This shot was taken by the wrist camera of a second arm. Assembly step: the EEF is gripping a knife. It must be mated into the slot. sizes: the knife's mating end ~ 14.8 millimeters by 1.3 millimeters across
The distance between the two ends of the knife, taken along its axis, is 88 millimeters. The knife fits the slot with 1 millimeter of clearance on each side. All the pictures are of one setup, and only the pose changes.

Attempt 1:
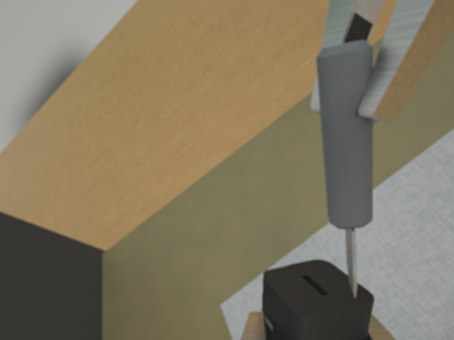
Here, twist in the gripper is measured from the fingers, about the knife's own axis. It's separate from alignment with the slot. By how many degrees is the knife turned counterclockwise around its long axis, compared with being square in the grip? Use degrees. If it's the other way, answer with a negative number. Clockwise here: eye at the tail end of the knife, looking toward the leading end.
-29

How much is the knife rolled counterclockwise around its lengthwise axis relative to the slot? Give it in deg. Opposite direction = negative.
-29

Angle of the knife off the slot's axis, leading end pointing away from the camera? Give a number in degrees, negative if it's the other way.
+8
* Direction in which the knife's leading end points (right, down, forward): [0.18, 0.86, 0.47]

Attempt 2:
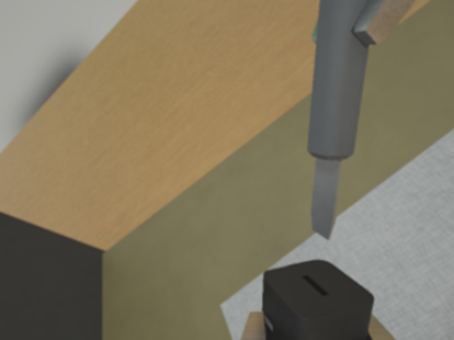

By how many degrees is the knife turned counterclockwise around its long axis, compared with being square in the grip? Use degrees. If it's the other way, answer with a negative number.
0

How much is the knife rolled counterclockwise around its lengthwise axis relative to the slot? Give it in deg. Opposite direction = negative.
0

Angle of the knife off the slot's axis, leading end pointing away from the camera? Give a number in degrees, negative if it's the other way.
0
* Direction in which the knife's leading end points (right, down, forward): [-0.01, 0.92, 0.40]
